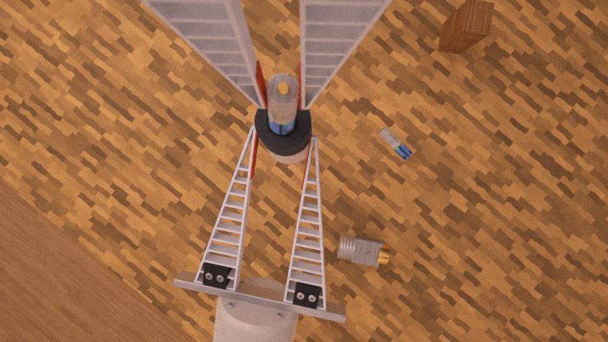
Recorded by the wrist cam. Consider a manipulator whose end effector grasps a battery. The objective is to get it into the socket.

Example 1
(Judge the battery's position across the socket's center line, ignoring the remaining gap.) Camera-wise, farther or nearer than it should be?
Nearer
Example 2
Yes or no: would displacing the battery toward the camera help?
No
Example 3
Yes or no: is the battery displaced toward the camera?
Yes
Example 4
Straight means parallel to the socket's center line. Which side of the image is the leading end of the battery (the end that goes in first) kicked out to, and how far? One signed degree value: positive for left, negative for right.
6°
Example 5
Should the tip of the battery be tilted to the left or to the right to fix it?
The tip should be tilted to the right.
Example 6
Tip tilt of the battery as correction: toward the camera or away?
As correction, the tip should be tilted 2° toward the camera.
